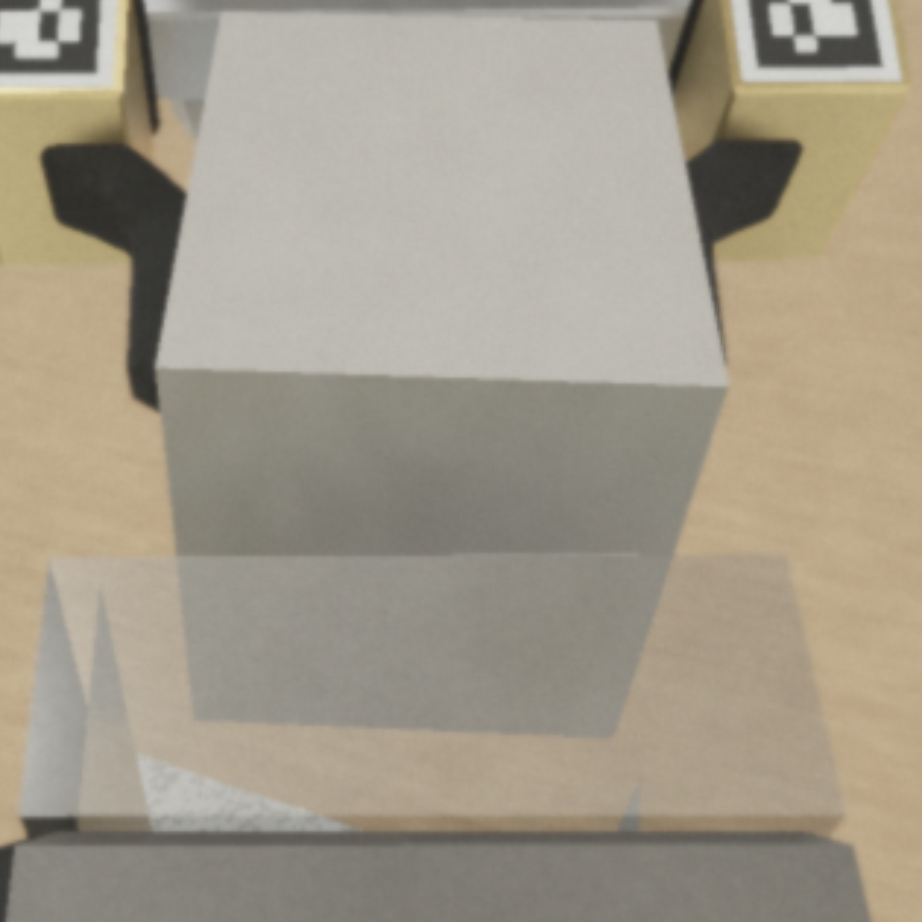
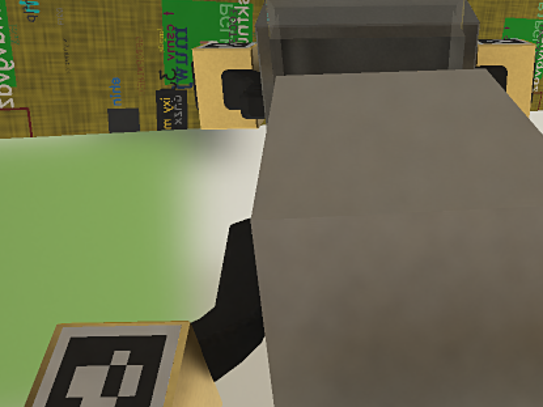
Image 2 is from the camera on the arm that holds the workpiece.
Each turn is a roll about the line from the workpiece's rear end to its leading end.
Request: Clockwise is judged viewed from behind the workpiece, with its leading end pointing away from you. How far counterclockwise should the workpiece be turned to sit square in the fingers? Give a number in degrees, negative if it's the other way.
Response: -0.1
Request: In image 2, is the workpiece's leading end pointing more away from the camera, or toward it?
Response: Away
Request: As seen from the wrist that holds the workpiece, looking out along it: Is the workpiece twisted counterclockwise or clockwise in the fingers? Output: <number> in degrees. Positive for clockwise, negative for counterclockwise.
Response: -0.1
